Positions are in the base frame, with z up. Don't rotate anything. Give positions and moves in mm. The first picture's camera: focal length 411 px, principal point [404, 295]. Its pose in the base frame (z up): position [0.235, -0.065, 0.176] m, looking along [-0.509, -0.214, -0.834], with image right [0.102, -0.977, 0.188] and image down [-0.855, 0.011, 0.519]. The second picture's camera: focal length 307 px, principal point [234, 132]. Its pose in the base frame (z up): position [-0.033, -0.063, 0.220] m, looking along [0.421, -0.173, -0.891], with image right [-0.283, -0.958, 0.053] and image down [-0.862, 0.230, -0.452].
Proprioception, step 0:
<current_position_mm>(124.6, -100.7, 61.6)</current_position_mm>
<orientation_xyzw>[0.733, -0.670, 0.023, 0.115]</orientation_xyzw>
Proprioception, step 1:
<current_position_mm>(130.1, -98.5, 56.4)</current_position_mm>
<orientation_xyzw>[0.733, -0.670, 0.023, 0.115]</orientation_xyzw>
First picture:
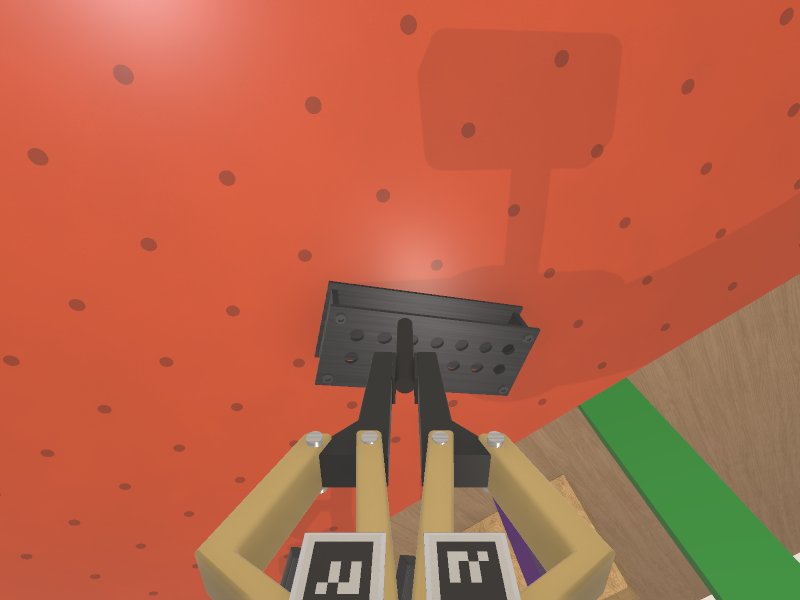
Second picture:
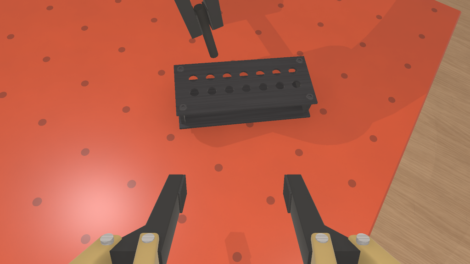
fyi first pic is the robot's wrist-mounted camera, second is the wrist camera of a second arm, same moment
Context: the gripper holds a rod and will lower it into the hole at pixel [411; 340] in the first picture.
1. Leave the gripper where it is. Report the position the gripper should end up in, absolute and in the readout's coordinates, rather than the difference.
(130.1, -98.5, 56.4)

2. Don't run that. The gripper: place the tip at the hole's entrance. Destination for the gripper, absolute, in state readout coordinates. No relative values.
(114.1, -105.1, 47.6)
